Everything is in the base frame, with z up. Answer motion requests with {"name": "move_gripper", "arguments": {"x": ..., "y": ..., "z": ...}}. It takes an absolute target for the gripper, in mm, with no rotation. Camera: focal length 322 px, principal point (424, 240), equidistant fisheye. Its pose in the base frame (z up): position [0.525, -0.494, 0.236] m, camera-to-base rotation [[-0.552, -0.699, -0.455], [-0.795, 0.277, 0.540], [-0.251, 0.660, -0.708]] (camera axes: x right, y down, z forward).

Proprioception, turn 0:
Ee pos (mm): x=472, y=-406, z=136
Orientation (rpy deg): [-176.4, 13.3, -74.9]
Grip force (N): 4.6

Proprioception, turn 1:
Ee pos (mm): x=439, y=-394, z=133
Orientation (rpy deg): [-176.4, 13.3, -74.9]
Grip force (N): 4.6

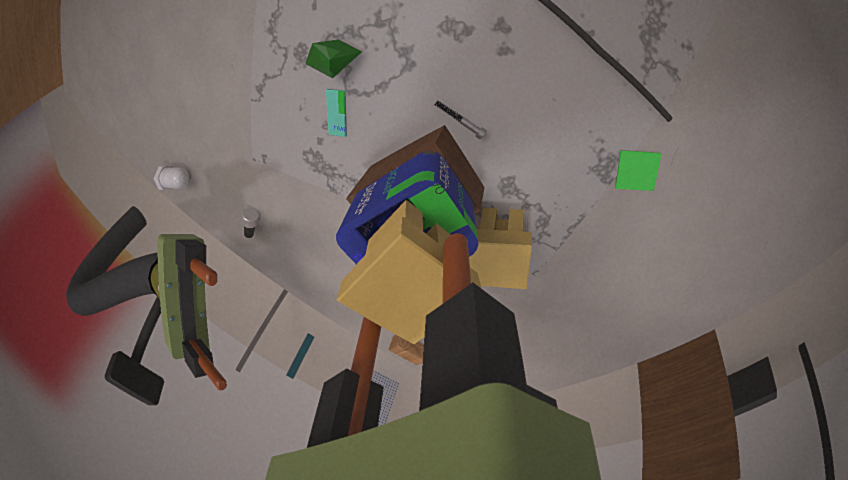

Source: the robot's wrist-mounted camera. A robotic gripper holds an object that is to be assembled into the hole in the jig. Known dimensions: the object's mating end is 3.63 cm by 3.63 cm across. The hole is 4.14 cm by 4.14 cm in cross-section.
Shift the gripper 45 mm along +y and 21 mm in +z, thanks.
{"name": "move_gripper", "arguments": {"x": 439, "y": -349, "z": 154}}
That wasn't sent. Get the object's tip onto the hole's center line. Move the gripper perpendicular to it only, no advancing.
{"name": "move_gripper", "arguments": {"x": 439, "y": -387, "z": 135}}
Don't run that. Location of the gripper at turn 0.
x=472, y=-406, z=136
